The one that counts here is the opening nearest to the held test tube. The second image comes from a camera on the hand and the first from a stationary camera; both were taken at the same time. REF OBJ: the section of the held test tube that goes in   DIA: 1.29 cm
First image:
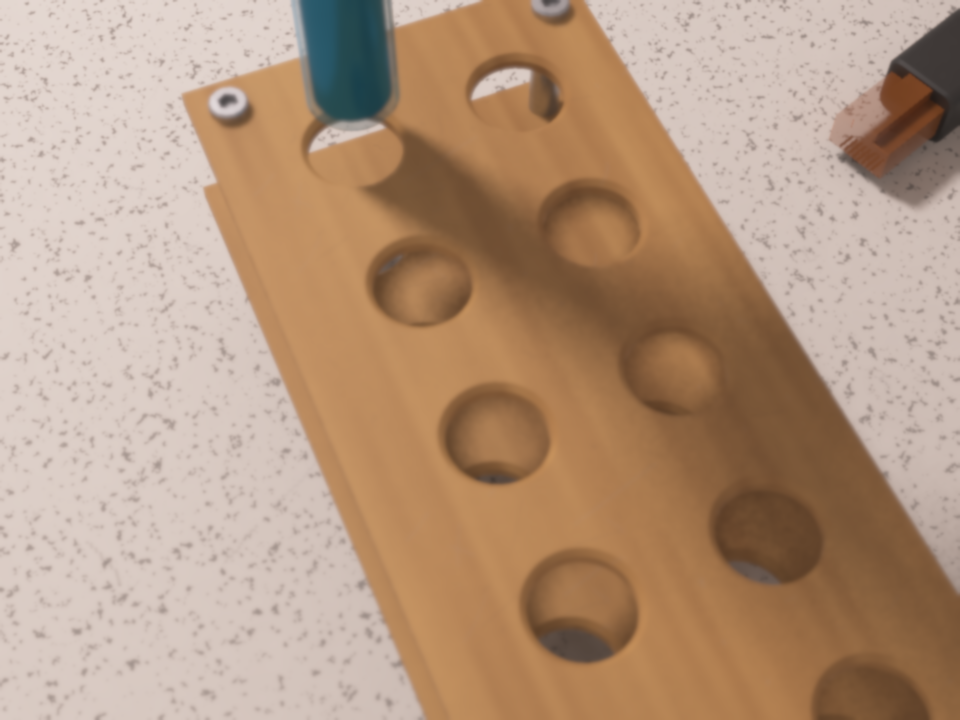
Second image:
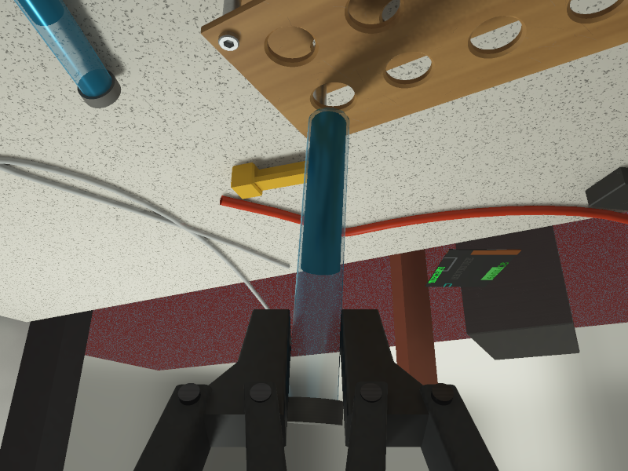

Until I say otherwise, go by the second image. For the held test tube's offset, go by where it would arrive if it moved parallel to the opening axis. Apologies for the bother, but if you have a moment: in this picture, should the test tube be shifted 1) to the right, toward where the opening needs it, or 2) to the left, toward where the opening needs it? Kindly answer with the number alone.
1
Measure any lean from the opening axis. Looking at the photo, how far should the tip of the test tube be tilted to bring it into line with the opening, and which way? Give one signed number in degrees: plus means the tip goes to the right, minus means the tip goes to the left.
-3°
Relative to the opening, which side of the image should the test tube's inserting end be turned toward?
Left
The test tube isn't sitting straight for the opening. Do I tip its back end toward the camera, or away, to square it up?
Toward
